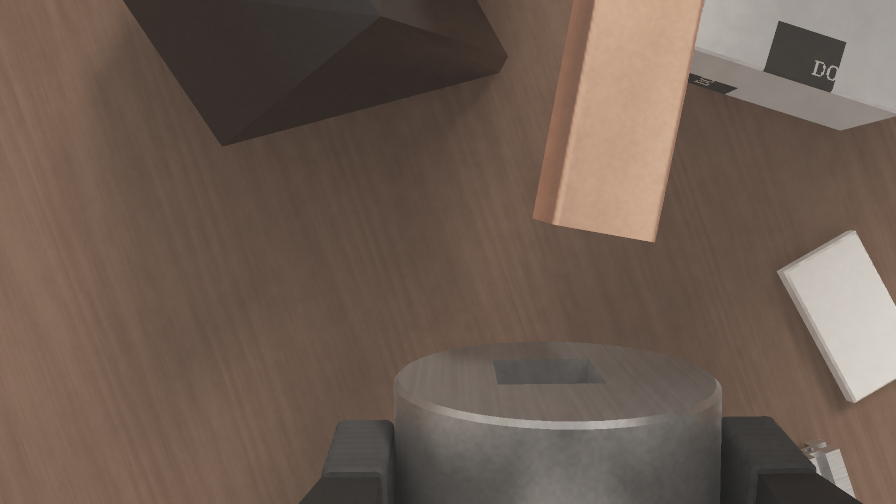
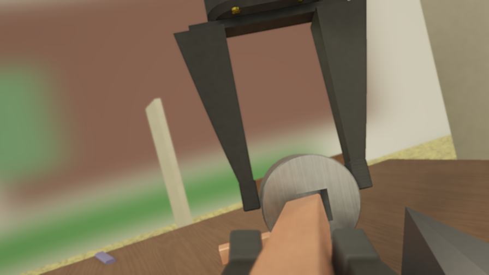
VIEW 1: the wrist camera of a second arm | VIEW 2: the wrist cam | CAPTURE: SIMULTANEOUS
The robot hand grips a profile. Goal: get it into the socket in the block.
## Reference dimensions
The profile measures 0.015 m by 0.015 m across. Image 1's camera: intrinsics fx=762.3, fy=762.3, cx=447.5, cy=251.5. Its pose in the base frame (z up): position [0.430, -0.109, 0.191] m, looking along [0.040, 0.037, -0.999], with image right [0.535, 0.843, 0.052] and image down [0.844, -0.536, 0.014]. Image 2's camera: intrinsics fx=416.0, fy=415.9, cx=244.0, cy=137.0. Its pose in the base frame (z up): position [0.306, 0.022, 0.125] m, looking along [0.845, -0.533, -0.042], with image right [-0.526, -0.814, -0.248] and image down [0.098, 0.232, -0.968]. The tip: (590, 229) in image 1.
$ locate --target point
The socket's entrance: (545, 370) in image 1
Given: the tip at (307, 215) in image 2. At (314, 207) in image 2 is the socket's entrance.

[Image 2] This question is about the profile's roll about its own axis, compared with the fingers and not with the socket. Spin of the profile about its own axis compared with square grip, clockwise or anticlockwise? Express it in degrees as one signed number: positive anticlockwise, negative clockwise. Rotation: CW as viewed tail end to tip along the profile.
16.1
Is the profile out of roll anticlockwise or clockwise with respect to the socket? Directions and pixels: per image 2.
anticlockwise
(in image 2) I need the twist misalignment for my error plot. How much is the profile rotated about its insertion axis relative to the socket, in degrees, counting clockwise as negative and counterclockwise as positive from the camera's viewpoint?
5.8°
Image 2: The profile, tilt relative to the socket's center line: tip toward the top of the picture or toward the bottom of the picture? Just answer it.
up
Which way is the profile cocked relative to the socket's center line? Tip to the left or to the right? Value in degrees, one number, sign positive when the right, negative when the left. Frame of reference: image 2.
10.6
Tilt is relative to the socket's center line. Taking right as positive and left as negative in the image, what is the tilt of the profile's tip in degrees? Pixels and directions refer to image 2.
10.6°
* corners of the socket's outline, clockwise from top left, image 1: (492, 359), (587, 358), (606, 383), (497, 384)
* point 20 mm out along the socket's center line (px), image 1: (545, 238)
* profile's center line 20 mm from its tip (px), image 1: (617, 94)
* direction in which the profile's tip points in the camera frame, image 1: [-0.18, 0.98, 0.09]
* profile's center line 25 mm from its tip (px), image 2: (305, 228)
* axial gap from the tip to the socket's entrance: 21 mm
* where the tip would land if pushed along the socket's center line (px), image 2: (300, 208)
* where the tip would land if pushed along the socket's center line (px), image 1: (589, 371)
